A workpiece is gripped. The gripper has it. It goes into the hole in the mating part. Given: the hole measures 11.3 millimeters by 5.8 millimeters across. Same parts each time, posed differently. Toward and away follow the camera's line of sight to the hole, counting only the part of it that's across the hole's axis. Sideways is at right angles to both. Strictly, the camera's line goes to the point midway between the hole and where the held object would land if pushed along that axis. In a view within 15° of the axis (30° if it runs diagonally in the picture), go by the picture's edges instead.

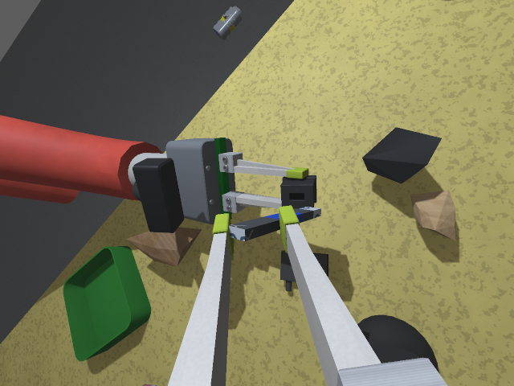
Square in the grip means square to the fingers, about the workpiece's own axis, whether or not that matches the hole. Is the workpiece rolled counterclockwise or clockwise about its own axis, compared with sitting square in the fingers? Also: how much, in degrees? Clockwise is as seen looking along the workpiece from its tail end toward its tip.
clockwise, 10 degrees
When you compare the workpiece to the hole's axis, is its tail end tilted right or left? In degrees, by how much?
left, 27 degrees
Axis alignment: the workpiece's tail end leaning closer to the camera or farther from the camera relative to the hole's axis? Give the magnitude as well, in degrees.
closer, 5 degrees
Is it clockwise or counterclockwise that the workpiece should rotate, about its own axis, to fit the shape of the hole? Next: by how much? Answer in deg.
0 degrees
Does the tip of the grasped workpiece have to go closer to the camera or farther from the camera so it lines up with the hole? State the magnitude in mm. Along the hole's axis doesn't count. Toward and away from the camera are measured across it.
farther, 3.7 mm
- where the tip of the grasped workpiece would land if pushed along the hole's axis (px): (315, 196)

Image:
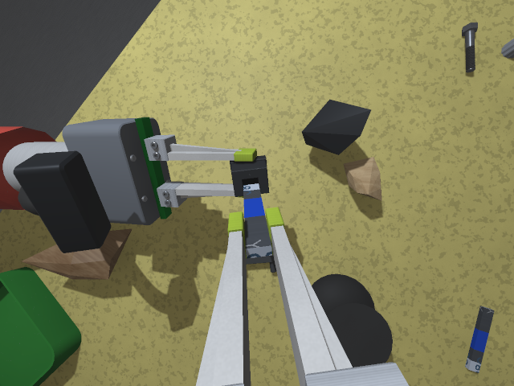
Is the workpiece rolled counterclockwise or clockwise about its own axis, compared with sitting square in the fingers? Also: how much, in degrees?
0 degrees
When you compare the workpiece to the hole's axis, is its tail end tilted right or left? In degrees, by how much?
0 degrees
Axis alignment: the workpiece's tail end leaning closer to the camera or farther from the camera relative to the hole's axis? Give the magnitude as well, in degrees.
0 degrees
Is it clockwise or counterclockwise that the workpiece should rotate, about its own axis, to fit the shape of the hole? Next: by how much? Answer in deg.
0 degrees
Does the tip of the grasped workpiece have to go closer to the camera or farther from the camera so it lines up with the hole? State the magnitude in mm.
0.0 mm
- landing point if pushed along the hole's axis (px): (250, 182)

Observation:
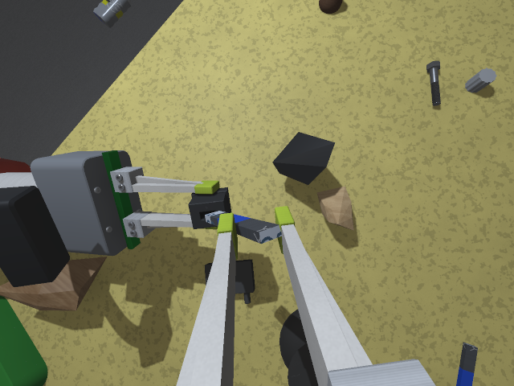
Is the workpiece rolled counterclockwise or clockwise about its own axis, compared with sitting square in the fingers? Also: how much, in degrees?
counterclockwise, 3 degrees
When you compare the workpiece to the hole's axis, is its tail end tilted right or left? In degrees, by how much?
right, 20 degrees
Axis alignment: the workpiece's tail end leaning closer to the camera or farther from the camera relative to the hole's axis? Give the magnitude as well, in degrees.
closer, 25 degrees
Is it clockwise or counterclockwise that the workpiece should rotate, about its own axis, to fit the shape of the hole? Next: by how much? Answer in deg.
0 degrees
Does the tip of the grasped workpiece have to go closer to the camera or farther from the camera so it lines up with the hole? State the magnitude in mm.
farther, 6.3 mm
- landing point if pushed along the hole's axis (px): (215, 208)

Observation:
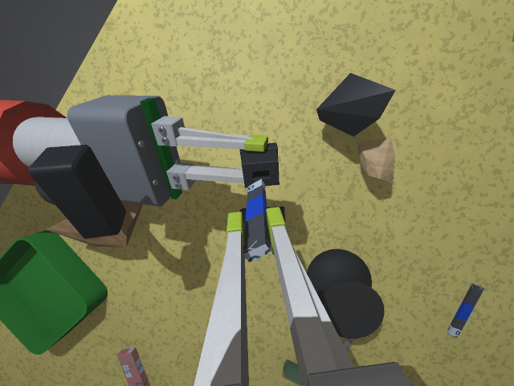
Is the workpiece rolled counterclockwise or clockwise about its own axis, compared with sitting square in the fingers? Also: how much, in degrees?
counterclockwise, 24 degrees
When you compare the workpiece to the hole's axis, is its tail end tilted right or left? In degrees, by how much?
left, 1 degree
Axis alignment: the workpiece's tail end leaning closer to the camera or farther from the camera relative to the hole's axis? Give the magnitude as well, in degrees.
closer, 10 degrees
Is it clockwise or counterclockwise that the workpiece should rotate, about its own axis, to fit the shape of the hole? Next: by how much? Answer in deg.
clockwise, 25 degrees
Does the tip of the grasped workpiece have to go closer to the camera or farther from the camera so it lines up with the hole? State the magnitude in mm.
closer, 1.6 mm
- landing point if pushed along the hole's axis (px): (256, 177)

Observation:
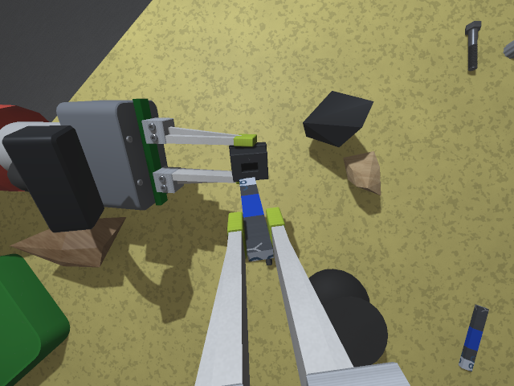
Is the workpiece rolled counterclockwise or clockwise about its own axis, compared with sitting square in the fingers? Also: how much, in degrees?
0 degrees
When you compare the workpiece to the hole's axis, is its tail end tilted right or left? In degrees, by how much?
right, 2 degrees
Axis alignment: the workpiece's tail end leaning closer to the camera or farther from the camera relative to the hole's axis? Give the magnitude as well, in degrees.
farther, 6 degrees
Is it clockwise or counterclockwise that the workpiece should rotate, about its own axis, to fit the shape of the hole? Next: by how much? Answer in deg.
clockwise, 2 degrees
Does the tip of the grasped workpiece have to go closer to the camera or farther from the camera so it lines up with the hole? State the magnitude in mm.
closer, 6.1 mm
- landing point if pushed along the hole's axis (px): (246, 176)
